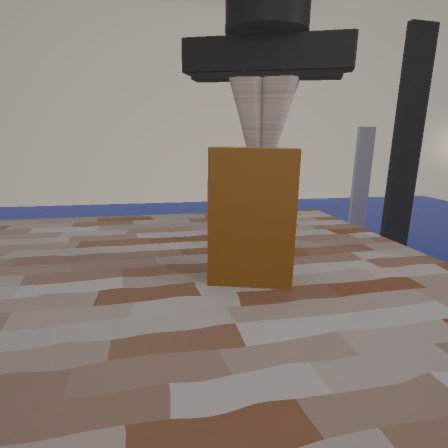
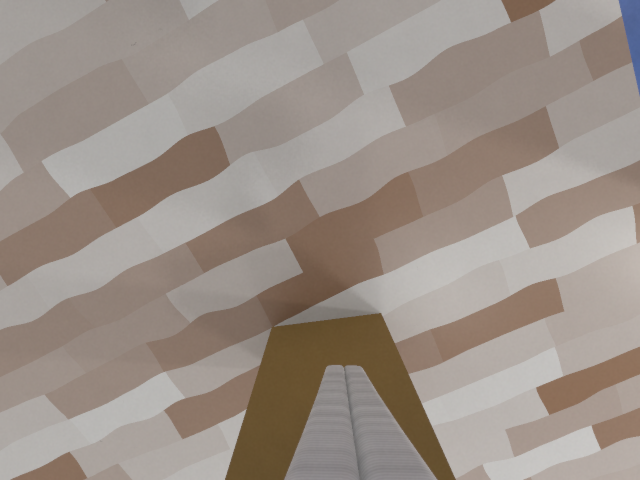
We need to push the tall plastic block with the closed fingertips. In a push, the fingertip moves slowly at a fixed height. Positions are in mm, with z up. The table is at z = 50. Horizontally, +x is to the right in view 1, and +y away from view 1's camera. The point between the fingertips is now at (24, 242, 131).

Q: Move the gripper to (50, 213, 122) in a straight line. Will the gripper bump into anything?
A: Yes.
